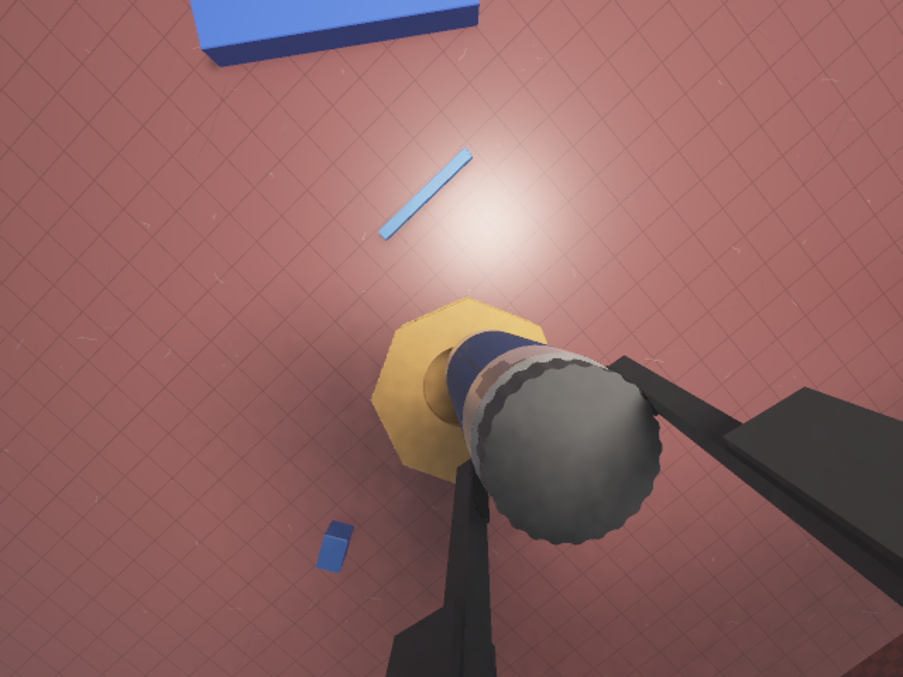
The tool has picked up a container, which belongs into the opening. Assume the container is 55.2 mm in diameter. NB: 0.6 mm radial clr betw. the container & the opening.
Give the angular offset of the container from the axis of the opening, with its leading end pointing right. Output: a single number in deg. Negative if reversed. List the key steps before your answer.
Leading end at (488, 372)
50 mm back along its center line: (506, 390)
If it were straight, that would be at (496, 396)
The difference has a component of 11.3 px right
At about 2.01 px/mm, that's 11.3 / 2.01 = 5.6 mm
Its tail end leans asin(5.6 / 50) = 6° that way, so its leading end points left
Final answer: -6
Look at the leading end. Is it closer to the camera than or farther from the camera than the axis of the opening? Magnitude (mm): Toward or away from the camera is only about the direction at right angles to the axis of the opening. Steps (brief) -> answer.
Leading end at (488, 372), opening at (465, 387)
Gap along the axis ≈ 9.2 mm
Pushed straight in, it lands at (486, 368)
Its miss has a component of 13.7 px closer to the camera
Scale that way ≈ 1.47 px/mm
Offset = 13.7 / 1.47 = 9.3 mm
Final answer: 9.3 mm closer
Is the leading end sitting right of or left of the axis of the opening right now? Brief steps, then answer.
Leading end at (488, 372), opening at (465, 387)
Gap along the axis ≈ 9.2 mm
Pushed straight in, it lands at (486, 368)
Its miss has a component of 24.3 px right
Scale that way ≈ 1.52 px/mm
Offset = 24.3 / 1.52 = 16.0 mm
Final answer: right
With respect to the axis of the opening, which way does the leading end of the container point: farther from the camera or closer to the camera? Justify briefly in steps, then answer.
Leading end at (488, 372)
50 mm back along its center line: (506, 390)
If it were straight, that would be at (496, 396)
The difference has a component of 3.9 px closer to the camera
At about 1.93 px/mm, that's 3.9 / 1.93 = 2.0 mm
Its tail end leans asin(2.0 / 50) = 2° that way, so its leading end points farther from the camera
Final answer: farther
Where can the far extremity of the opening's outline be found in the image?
(473, 426)
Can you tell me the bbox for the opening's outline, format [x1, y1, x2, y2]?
[423, 345, 507, 427]
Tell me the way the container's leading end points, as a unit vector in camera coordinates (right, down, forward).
[-0.11, -0.09, 0.99]
